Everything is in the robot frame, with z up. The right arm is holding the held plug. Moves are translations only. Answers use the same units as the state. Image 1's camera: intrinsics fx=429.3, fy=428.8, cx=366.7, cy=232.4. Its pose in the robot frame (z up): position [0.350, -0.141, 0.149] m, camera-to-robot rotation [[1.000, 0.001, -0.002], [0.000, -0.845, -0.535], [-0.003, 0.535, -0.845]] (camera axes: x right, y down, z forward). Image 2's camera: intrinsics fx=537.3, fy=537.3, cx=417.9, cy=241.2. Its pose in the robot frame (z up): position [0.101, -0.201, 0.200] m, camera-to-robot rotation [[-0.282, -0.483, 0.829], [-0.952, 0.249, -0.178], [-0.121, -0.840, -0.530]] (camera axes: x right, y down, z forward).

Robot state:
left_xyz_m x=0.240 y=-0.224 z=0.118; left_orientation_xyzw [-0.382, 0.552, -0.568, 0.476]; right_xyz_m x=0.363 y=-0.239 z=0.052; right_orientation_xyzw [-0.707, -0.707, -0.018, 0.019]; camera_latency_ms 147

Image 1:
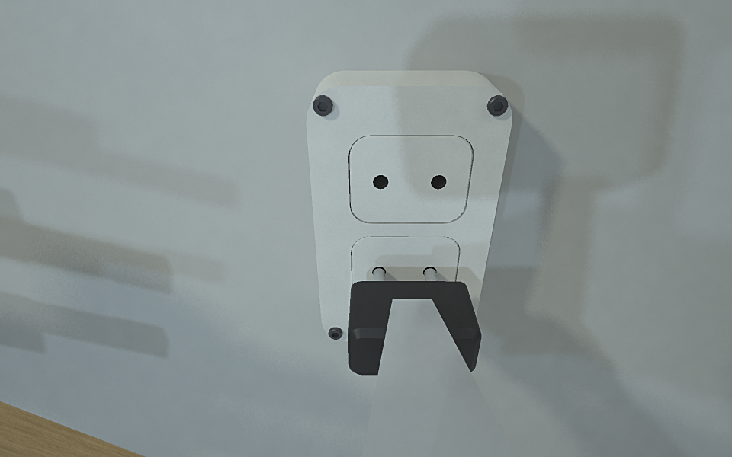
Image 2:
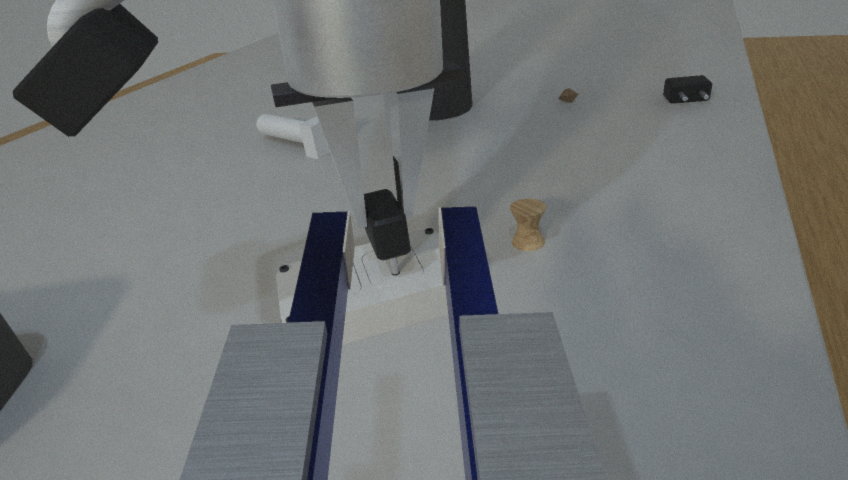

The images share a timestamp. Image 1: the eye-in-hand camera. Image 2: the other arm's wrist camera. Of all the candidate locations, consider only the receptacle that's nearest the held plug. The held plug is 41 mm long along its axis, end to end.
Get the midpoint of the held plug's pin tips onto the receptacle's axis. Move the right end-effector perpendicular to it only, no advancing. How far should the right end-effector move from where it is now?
x=0.000 y=0.000 z=0.000
